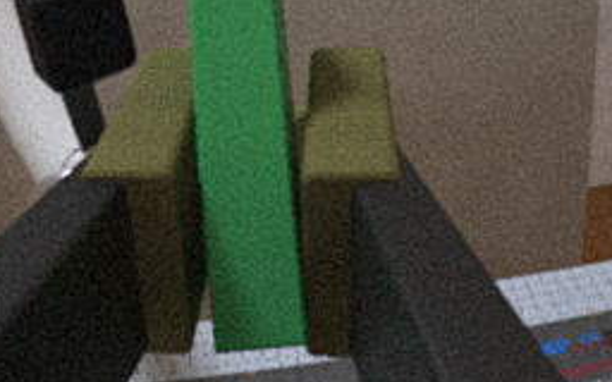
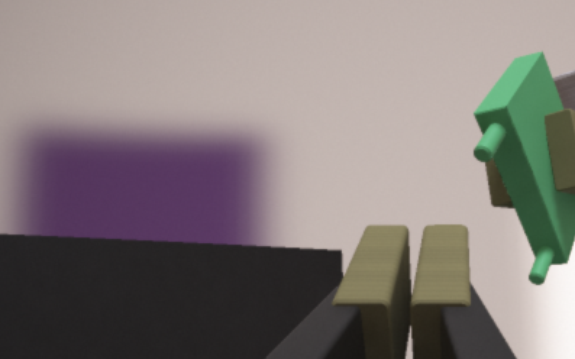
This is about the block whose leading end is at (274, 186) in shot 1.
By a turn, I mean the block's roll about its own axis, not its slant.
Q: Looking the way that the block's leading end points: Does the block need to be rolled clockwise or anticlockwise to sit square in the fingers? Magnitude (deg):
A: Clockwise, 6°
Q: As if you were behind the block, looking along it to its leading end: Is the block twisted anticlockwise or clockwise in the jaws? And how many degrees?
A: Anticlockwise, 6°
